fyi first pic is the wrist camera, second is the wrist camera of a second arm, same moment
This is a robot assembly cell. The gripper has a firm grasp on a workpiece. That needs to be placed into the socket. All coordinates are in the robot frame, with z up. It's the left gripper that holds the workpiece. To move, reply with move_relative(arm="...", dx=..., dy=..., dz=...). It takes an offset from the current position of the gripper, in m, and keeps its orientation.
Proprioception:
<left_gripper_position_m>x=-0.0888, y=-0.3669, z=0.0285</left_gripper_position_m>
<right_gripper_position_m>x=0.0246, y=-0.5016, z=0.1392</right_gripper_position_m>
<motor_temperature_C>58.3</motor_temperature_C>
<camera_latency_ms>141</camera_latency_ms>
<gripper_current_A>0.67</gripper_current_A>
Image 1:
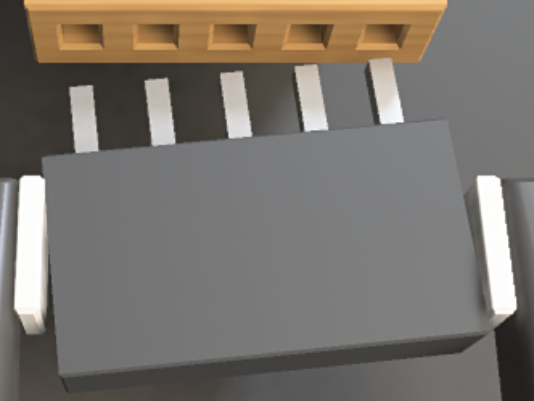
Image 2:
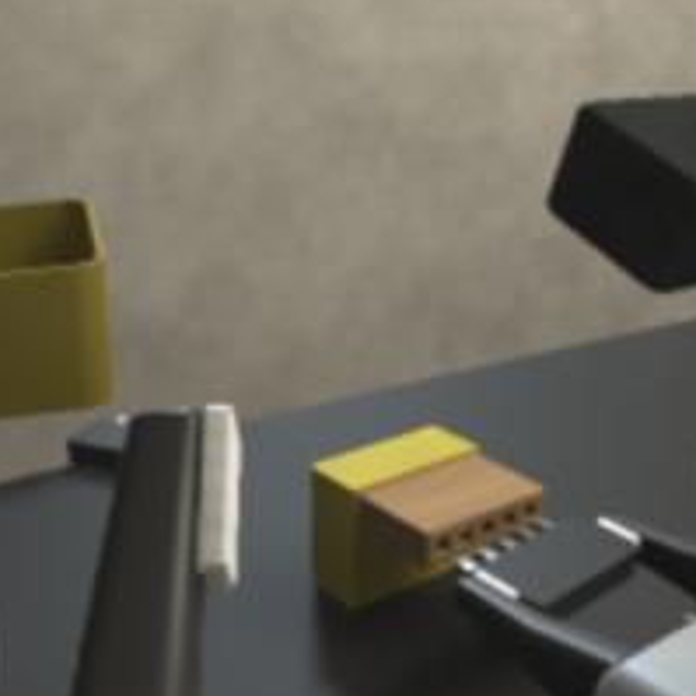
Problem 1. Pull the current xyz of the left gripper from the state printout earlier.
x=-0.0888, y=-0.3669, z=0.0285
